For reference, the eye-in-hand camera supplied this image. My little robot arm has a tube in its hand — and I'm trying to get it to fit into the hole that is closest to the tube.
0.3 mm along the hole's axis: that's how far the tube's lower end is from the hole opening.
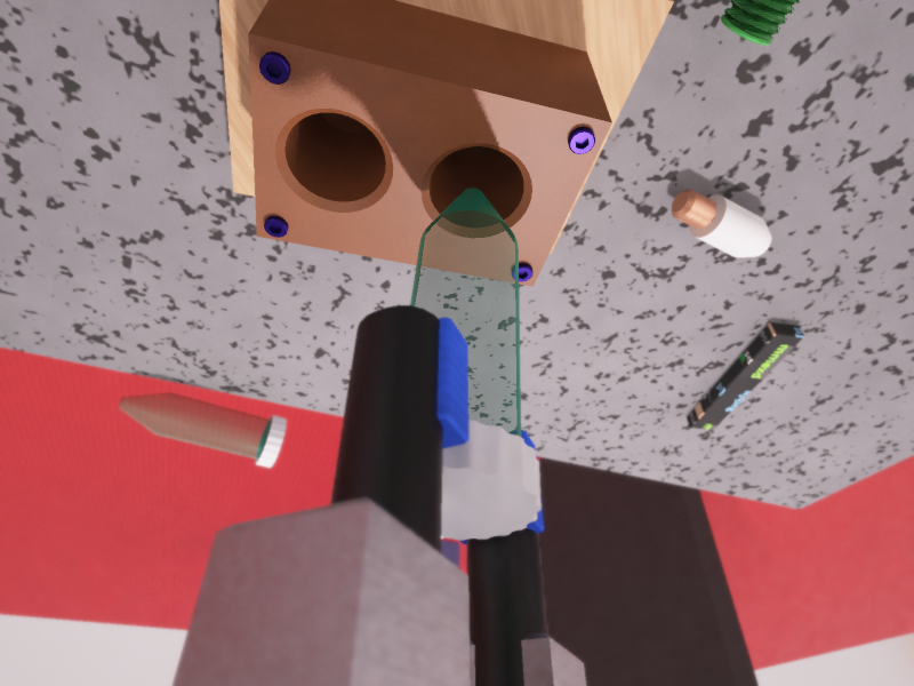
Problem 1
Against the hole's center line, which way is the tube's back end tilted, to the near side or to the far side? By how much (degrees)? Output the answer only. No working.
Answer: far side, 1°
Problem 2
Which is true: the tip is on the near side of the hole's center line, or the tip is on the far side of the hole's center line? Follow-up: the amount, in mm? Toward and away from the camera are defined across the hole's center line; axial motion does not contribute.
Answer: far side, 0.6 mm
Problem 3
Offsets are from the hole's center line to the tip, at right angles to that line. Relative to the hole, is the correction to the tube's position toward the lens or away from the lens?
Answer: Toward the lens
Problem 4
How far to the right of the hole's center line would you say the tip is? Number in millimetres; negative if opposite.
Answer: -1.1
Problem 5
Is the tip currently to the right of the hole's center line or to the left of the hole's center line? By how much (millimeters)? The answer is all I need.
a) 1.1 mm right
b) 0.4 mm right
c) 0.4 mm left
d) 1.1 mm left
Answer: d
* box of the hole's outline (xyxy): [429, 151, 524, 232]
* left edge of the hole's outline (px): (429, 196)
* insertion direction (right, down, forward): [0.00, -0.76, 0.64]
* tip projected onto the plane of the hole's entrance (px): (472, 196)
